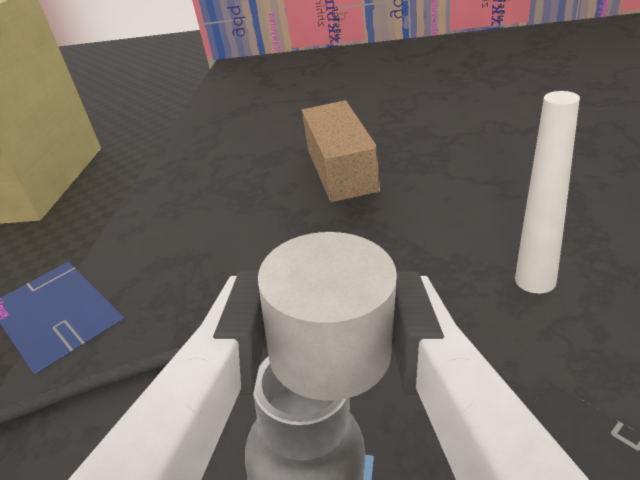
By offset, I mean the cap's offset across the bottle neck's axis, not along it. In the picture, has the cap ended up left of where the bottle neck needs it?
No
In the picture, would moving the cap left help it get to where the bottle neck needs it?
Yes
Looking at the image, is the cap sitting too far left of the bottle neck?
No
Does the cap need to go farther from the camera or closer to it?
Farther from the camera, by 3 mm.
